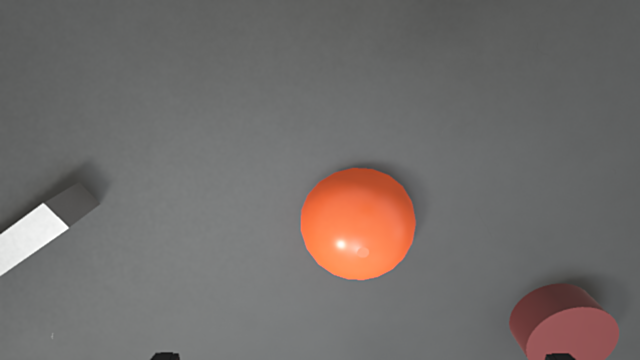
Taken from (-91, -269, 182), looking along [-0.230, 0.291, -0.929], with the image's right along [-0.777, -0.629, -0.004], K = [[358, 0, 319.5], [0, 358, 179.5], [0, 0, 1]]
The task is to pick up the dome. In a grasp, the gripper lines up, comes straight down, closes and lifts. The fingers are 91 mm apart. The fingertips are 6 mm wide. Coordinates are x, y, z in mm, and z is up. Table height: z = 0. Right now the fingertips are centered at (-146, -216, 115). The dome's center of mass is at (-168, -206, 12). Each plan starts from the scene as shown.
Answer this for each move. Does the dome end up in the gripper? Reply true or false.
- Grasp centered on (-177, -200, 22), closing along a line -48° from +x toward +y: false
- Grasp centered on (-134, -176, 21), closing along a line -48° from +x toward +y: false
